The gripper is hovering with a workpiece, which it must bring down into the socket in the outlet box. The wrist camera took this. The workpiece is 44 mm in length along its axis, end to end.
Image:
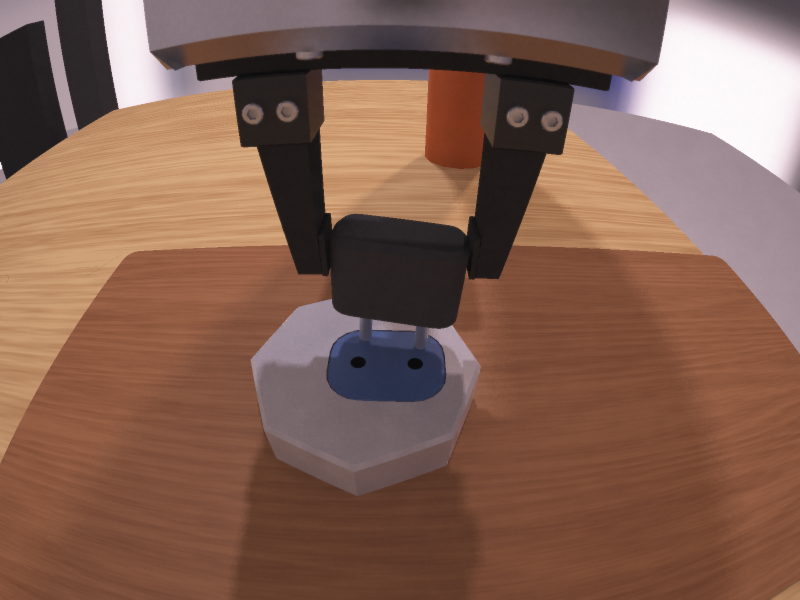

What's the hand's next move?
Swing the workpiece's top 2° left, pivoting on its tip. Twist it 8° counterclockwise, as seen from its top. Move the workpiece 2.0 mm left and 8.5 mm toward the camera. Then slide it straight in.

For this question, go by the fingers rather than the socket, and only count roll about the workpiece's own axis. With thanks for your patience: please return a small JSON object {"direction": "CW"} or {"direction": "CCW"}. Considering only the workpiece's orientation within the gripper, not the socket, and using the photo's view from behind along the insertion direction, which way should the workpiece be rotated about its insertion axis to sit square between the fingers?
{"direction": "CCW"}
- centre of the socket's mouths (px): (386, 363)
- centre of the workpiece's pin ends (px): (392, 341)
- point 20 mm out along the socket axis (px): (386, 318)
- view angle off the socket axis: 41°
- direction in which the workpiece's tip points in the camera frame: [-0.06, 0.76, 0.64]
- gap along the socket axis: 1.5 mm
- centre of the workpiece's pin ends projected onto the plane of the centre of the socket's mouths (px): (392, 344)
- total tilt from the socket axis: 2°
